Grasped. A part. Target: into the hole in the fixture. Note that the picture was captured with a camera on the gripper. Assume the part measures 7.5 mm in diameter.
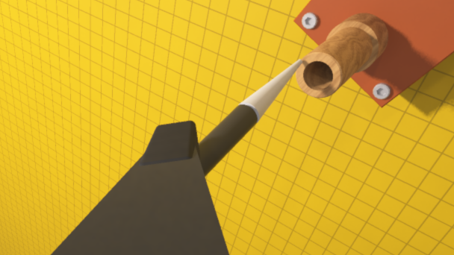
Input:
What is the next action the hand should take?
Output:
Tilt the part's back end 3.2° right and 12.3° up in the image, pivoting on its tip. Shift the part 6.2 mm right and 3.8 mm down in the image. Then push it straight in.
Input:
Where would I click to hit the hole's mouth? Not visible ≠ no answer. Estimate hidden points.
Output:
[317, 75]
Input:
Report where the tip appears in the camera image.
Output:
[300, 61]
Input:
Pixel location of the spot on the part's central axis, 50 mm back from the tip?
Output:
[209, 152]
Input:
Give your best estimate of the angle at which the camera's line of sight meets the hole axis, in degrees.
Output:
27.7°
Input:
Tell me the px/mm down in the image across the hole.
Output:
3.0
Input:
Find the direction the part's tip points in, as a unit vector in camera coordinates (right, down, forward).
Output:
[0.63, -0.62, 0.47]
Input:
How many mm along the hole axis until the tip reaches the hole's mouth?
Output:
1.2 mm
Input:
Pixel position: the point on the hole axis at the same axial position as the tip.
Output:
[316, 77]
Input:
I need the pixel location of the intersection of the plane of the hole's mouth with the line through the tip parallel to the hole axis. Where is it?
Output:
[301, 60]
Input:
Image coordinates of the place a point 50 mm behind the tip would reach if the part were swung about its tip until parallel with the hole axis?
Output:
[218, 122]
